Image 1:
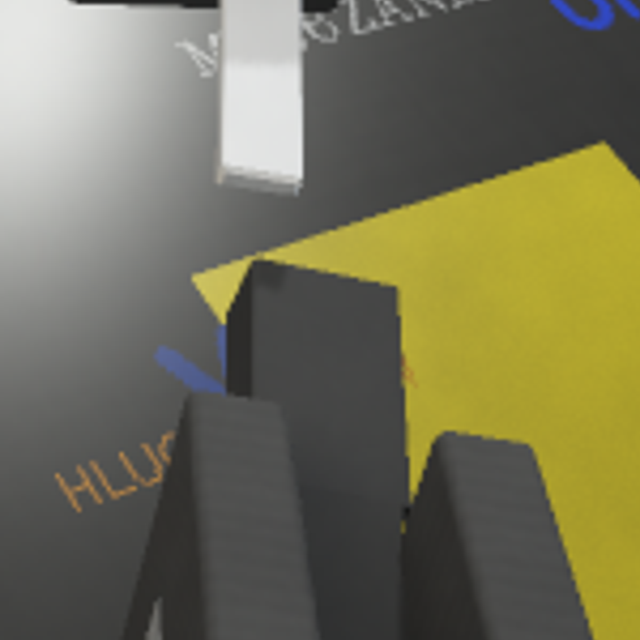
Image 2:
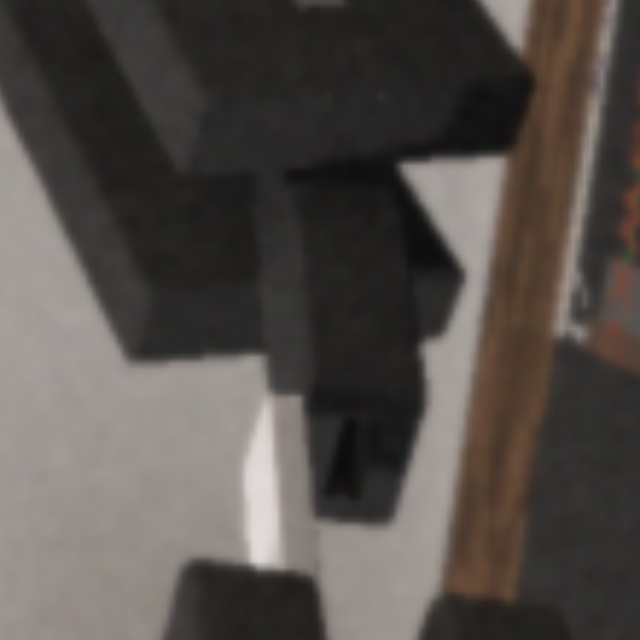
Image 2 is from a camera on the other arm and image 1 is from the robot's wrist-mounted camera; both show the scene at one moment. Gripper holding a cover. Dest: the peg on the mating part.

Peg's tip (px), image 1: [259, 184]
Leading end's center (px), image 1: [311, 298]
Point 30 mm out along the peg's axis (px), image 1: [259, 568]
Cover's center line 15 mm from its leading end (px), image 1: [315, 482]
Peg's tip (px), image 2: [272, 430]
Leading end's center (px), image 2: [352, 460]
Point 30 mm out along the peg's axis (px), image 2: [245, 90]
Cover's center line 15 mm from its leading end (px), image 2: [332, 284]
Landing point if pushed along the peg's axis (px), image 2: [357, 513]
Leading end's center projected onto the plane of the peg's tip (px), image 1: [310, 252]
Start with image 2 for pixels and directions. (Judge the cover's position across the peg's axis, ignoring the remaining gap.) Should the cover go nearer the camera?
Yes
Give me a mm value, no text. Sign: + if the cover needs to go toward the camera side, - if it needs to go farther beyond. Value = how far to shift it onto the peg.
6.5
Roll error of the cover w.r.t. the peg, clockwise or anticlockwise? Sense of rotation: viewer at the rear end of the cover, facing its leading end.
Clockwise
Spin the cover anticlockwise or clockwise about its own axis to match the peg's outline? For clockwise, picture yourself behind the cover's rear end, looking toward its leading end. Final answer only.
Anticlockwise
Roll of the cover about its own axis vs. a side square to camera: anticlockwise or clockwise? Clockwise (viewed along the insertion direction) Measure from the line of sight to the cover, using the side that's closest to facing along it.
Anticlockwise
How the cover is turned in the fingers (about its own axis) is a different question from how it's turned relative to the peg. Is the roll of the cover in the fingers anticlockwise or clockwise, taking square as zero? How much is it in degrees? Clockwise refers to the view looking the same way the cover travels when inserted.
3.2° clockwise
